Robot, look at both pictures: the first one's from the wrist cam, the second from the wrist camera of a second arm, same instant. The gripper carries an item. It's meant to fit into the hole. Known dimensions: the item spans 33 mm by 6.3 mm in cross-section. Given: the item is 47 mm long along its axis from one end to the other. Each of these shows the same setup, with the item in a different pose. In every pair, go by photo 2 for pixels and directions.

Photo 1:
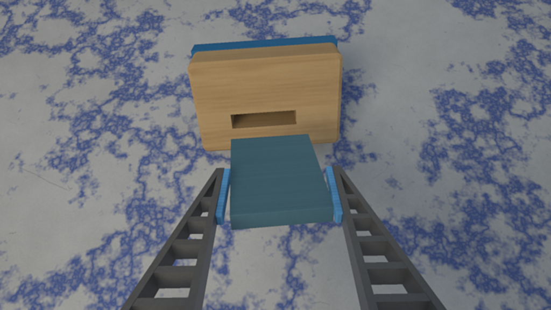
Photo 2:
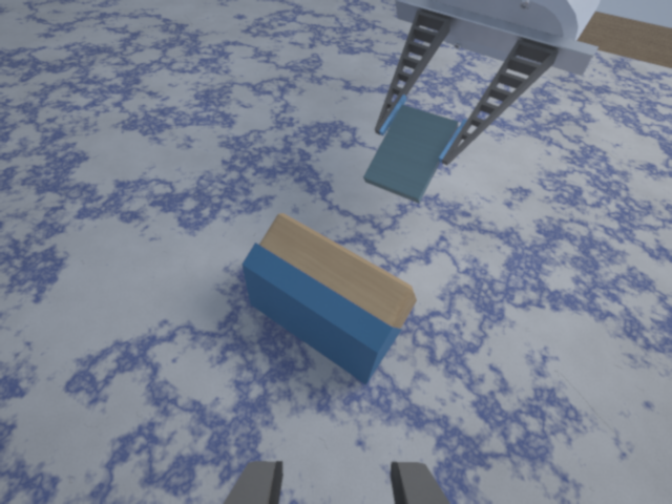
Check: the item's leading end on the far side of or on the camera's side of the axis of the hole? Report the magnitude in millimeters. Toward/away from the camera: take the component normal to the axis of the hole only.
camera's side, 8.7 mm
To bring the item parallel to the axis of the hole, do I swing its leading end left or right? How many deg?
left, 3°
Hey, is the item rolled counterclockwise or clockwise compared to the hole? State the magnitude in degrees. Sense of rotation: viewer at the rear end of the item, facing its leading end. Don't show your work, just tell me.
clockwise, 2°
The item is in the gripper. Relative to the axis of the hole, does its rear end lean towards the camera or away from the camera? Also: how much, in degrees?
away, 1°
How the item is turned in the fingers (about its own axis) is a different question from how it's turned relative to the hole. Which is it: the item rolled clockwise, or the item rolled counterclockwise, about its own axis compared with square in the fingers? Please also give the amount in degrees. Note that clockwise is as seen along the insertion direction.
0°
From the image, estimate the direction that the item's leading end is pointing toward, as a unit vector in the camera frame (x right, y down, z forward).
[-0.47, 0.88, -0.08]

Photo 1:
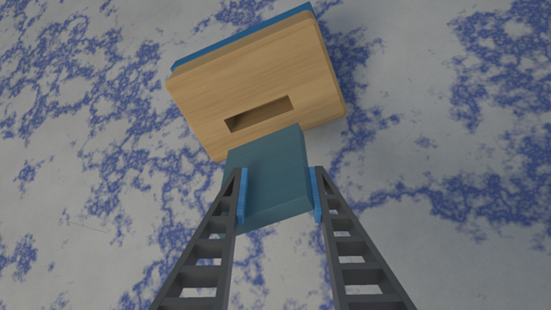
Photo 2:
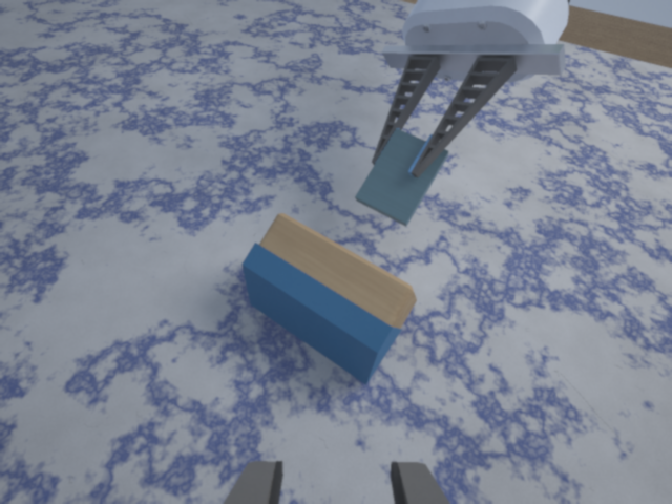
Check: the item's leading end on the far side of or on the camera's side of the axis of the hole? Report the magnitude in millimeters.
far side, 1.0 mm
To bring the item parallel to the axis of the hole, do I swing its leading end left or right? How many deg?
0°
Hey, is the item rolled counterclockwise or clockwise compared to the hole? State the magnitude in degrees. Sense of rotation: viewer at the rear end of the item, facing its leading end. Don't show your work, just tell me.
counterclockwise, 2°
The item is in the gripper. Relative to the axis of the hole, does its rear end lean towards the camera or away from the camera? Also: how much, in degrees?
0°
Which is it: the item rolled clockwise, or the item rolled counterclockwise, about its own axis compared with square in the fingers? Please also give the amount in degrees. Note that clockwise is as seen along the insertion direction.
counterclockwise, 23°
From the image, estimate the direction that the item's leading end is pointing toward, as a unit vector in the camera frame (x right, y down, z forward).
[-0.52, 0.85, -0.06]

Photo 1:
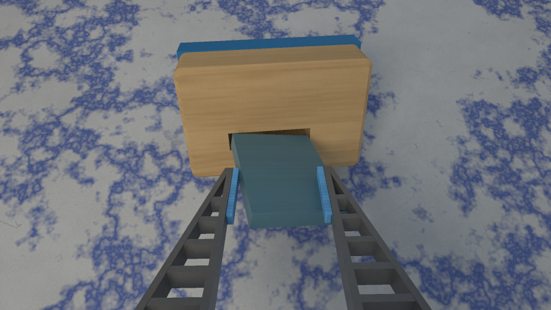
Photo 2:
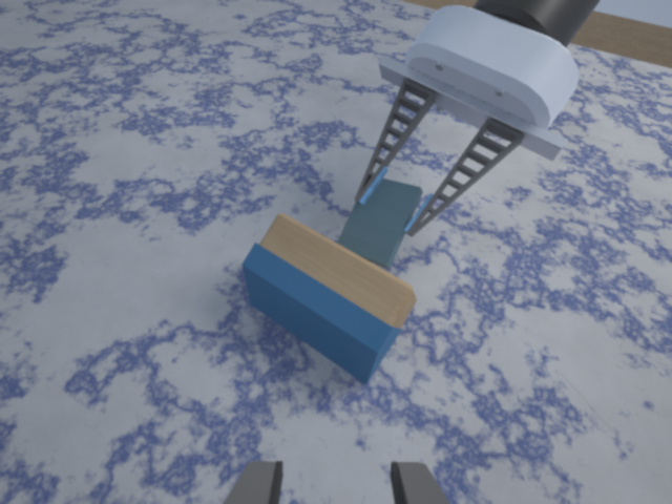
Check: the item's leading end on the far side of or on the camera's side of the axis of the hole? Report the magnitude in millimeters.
camera's side, 0.7 mm
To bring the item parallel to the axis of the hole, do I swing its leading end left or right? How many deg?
left, 7°
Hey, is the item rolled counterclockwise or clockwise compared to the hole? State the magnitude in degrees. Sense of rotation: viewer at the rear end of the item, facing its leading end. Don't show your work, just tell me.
clockwise, 11°
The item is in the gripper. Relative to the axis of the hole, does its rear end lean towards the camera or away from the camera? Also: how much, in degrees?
away, 3°
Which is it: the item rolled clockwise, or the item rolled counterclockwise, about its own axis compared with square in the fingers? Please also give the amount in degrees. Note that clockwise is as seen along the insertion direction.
clockwise, 11°
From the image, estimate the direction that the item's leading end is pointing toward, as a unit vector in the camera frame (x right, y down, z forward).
[-0.41, 0.90, -0.13]

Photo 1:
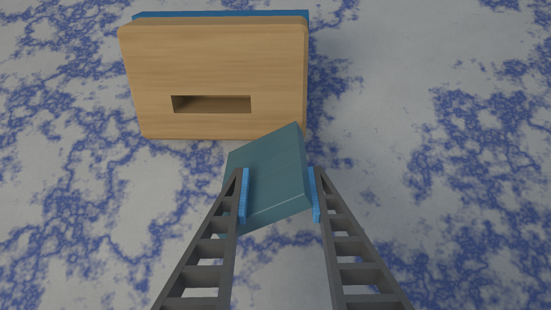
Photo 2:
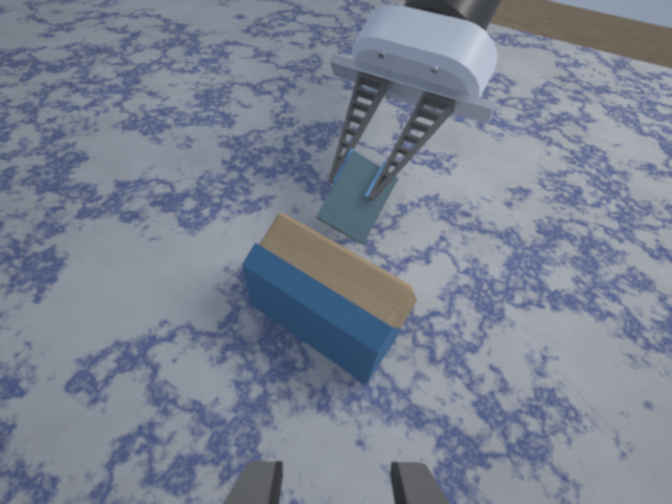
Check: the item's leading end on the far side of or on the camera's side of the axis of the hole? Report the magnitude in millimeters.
far side, 19.4 mm
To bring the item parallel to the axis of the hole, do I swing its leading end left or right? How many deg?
left, 3°
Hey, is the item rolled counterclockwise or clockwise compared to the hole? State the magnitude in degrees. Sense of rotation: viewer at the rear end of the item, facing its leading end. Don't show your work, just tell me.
counterclockwise, 27°
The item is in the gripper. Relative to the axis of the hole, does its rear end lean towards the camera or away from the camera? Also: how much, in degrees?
away, 3°
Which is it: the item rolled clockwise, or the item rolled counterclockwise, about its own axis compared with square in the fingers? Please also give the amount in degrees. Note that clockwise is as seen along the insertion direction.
counterclockwise, 27°
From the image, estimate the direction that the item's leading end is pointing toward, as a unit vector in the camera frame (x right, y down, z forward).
[-0.47, 0.87, -0.11]
